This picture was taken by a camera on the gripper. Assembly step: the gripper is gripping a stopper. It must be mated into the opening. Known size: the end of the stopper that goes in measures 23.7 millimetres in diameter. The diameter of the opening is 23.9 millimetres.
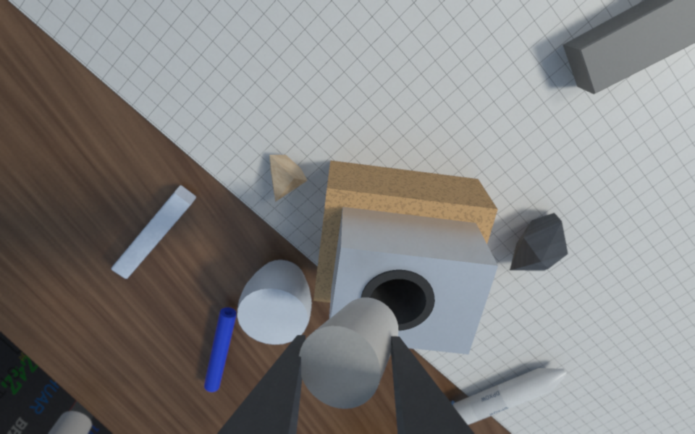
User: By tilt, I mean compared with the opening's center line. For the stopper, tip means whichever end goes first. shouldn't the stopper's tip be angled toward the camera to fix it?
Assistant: yes
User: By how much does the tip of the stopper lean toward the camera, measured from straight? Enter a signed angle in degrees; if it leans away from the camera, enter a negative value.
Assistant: -22°
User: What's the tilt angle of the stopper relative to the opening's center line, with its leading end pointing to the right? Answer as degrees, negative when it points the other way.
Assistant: 14
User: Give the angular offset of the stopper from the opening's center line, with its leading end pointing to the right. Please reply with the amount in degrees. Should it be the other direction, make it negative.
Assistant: 14
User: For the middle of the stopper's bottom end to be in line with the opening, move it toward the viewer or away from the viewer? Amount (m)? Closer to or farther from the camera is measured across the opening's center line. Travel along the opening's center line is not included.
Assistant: 0.0095 m away
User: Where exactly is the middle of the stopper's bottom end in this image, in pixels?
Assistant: (367, 327)
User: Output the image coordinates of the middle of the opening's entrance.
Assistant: (397, 302)
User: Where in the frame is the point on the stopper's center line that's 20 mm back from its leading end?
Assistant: (352, 348)
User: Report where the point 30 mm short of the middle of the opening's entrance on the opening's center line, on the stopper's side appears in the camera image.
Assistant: (405, 353)
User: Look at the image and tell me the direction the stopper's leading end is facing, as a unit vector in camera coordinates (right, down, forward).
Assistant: [0.29, -0.11, 0.95]
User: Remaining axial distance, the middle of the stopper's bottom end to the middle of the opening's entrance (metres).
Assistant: 0.0255 m
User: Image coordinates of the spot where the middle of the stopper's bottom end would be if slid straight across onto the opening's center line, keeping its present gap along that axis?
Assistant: (403, 344)
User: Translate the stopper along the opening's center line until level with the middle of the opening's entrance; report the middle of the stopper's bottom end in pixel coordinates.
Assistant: (366, 286)
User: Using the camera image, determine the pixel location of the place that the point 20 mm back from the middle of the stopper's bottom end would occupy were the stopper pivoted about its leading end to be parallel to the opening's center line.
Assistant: (369, 368)
